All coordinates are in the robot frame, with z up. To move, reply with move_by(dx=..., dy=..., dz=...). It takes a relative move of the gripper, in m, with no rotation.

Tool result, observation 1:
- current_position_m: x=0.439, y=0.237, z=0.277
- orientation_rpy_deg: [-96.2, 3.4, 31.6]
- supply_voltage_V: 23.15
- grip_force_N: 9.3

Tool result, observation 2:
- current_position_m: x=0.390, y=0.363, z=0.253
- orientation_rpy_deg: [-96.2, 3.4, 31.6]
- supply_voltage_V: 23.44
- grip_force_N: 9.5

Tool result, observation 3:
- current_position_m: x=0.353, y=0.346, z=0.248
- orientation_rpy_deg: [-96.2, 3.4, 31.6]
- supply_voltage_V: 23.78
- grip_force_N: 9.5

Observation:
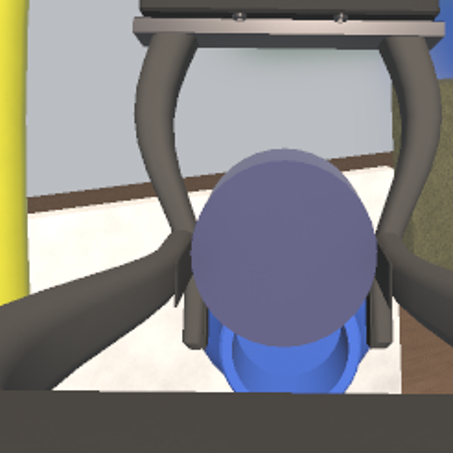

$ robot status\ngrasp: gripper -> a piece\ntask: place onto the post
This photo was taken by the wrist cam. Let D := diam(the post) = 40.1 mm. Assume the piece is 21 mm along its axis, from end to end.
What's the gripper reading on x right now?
0.353
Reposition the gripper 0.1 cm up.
move_by(dx=0.000, dy=0.000, dz=0.001)
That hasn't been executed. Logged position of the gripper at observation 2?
x=0.390, y=0.363, z=0.253
